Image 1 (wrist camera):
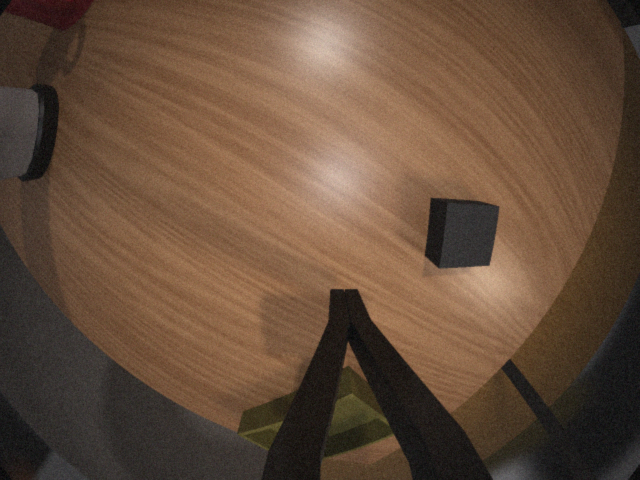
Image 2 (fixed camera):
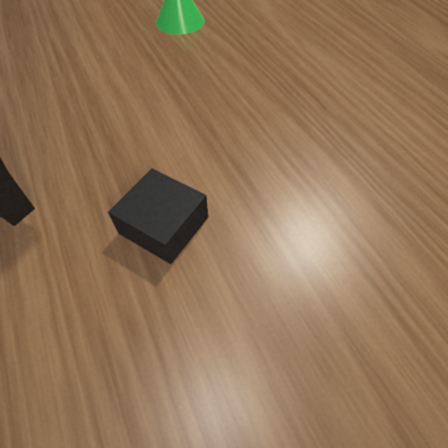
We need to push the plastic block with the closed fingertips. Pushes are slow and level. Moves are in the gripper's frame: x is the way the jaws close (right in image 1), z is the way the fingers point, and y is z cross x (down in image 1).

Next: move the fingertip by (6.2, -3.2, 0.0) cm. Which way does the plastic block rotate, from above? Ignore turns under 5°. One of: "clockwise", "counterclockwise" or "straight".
counterclockwise

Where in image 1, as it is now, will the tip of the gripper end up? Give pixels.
(457, 243)
